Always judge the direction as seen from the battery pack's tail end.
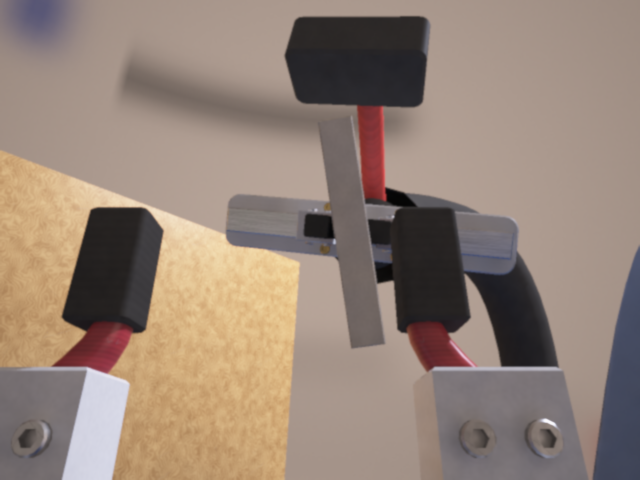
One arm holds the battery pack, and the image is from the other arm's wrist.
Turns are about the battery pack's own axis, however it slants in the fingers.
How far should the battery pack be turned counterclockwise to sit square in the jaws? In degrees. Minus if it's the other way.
+14.2

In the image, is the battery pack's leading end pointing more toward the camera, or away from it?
toward

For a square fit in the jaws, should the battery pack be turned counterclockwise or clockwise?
counterclockwise
